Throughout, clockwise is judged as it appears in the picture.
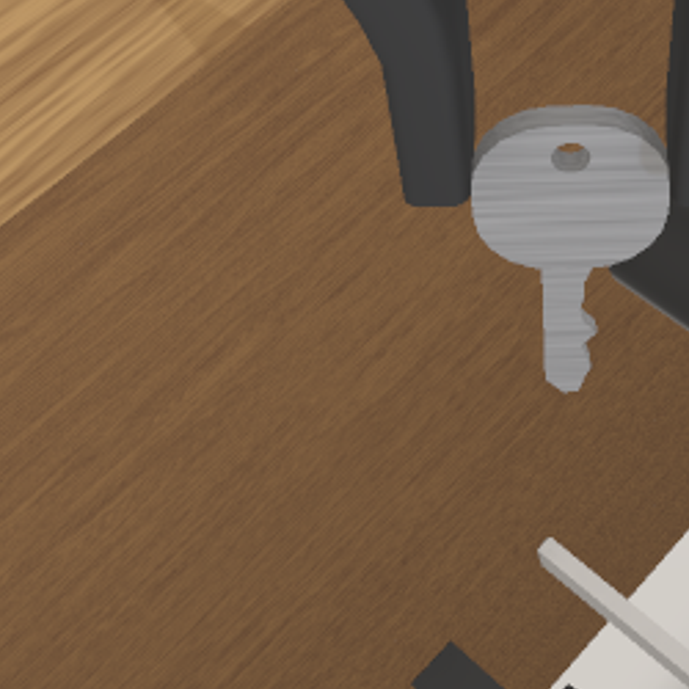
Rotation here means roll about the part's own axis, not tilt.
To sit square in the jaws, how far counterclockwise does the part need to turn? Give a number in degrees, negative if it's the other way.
-2
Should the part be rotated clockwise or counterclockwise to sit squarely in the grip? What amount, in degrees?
2° clockwise
